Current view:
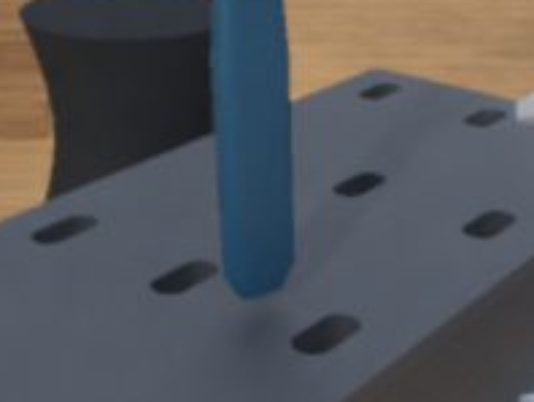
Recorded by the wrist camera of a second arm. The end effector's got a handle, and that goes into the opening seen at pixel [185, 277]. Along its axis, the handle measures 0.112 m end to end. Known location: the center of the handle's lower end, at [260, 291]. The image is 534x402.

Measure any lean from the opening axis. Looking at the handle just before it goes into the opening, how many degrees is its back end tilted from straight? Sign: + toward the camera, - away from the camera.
-7°
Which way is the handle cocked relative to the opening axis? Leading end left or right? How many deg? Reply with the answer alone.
right, 3°
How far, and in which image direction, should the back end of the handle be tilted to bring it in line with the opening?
3° to the right
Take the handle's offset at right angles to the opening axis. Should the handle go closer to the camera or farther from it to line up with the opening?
Farther
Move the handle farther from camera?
Yes
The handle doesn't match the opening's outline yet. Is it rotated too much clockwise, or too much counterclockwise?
It's rotated too much clockwise.
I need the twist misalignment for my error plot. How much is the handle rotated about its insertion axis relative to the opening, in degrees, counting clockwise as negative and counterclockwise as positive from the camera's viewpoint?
-13°
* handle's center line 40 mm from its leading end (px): [249, 27]
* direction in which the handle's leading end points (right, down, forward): [0.04, 0.91, 0.42]
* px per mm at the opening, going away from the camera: 2.8
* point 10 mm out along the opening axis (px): [184, 221]
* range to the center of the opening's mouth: 18.2 cm
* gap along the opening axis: 2.5 mm
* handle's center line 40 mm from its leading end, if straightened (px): [267, 34]
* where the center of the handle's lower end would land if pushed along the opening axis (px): [259, 305]
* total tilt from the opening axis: 7°
